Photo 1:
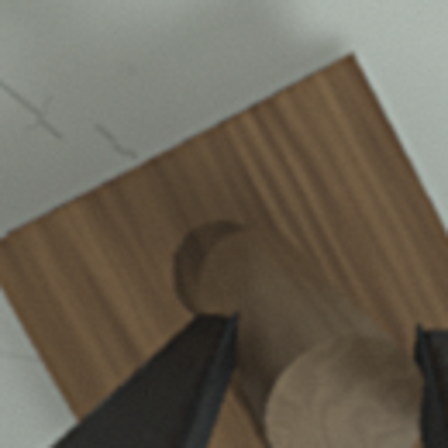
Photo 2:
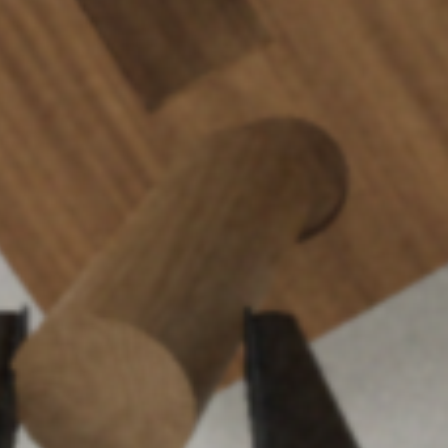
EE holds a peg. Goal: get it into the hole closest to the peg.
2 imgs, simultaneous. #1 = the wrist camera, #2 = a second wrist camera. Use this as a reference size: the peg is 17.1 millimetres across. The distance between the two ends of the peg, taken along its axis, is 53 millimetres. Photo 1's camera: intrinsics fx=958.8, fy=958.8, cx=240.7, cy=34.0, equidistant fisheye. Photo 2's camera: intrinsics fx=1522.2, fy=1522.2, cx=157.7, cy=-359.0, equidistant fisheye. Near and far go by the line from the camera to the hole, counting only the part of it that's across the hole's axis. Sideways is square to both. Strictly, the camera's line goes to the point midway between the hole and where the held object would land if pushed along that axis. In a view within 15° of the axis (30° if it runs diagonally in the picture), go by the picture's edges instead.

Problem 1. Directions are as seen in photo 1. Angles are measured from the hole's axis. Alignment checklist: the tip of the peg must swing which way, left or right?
right
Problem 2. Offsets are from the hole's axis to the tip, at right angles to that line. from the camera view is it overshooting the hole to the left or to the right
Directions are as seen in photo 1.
to the right
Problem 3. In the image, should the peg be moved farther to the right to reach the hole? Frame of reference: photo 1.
No
